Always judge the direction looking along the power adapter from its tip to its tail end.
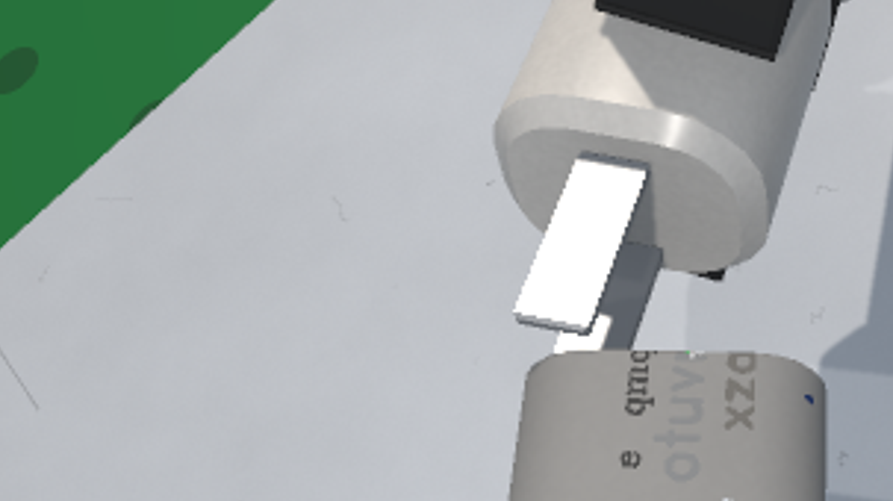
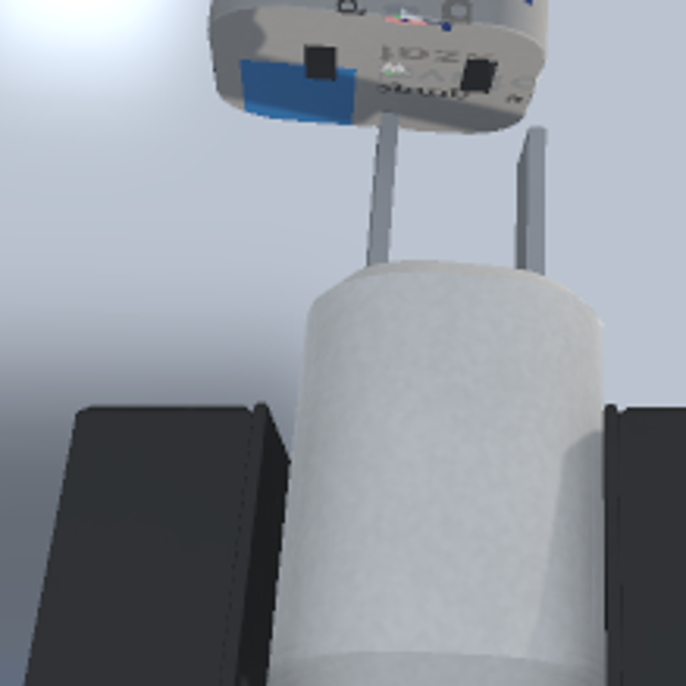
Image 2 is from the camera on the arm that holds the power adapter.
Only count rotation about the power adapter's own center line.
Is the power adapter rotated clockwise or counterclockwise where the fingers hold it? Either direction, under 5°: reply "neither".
counterclockwise

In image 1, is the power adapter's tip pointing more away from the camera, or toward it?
toward

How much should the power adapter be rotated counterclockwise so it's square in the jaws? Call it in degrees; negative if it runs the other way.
-10.7

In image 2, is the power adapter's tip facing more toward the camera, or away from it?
away
